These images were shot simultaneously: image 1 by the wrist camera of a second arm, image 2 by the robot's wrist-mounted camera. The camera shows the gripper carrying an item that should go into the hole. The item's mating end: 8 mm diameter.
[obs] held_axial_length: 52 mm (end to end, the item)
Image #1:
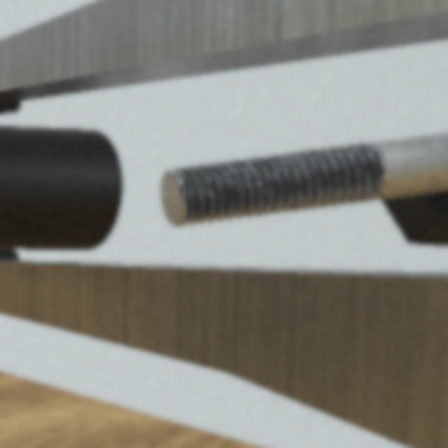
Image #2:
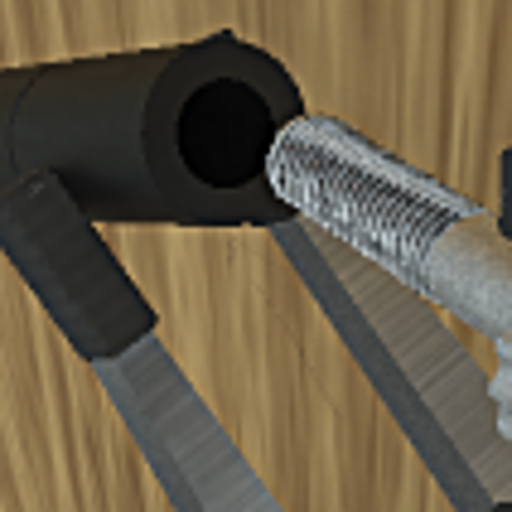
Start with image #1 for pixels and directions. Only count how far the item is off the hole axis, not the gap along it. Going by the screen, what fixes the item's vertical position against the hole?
Bring it higher
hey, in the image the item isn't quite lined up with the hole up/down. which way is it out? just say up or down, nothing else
down
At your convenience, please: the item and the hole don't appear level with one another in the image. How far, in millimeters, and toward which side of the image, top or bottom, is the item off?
Toward the bottom, 0.8 mm
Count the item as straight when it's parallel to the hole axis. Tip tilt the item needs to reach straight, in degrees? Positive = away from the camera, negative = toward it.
-15°
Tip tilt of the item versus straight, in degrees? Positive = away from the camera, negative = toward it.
+15°
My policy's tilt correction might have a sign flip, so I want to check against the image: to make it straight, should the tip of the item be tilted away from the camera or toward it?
The tip should be tilted toward the camera.
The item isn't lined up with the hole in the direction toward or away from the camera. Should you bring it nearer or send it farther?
Farther
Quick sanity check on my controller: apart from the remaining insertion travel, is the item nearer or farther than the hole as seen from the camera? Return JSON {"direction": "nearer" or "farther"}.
{"direction": "nearer"}
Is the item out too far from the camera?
No
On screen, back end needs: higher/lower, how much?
Lower, 9°
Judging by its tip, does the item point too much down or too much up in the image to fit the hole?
down
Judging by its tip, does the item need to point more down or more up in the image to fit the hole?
up
